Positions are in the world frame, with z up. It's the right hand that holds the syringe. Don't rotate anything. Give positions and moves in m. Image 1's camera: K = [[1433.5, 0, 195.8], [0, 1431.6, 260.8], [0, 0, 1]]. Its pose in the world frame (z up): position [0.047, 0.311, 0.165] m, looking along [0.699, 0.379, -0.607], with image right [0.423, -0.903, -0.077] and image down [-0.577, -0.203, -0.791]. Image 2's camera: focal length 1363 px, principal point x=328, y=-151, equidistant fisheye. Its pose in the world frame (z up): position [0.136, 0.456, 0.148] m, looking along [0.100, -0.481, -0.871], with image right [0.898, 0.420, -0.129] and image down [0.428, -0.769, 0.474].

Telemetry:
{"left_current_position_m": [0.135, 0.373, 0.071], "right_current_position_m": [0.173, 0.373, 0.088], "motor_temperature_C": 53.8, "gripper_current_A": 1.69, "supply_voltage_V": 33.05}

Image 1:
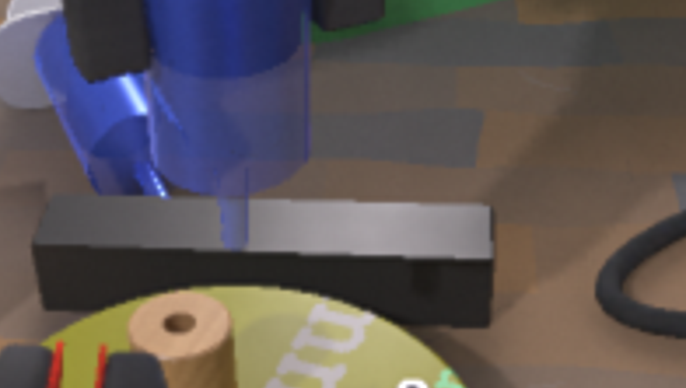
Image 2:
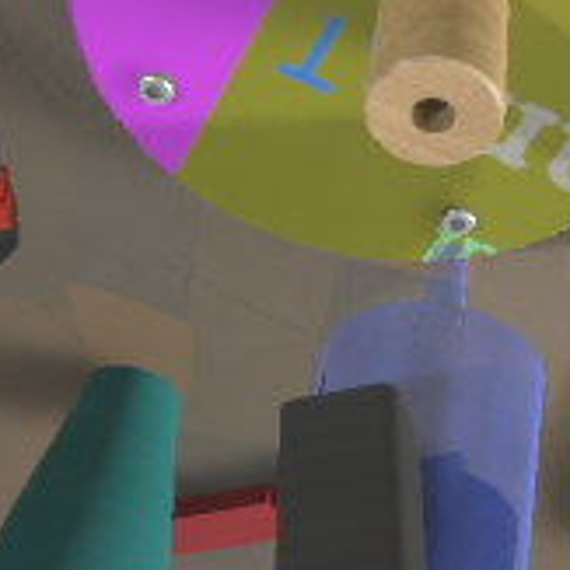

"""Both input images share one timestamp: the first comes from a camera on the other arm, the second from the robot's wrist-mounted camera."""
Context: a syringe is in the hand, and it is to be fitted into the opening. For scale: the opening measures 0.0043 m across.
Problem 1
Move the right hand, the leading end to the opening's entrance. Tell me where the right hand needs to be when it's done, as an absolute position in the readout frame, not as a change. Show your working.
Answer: Now at [0.173, 0.373, 0.088]
Move by [-0.006, 0.006, -0.010]
x: 0.173 - 0.006 = 0.167
y: 0.373 + 0.006 = 0.379
z: 0.088 - 0.010 = 0.078
So: [0.167, 0.379, 0.078]
